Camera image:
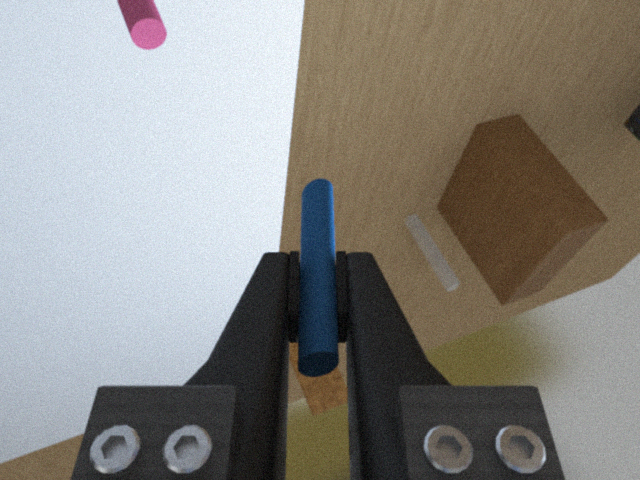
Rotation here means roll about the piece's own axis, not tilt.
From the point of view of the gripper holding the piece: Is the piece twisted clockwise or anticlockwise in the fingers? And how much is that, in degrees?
24° clockwise
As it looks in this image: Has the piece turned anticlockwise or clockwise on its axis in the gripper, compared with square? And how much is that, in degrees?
24° clockwise
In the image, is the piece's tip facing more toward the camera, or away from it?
Away
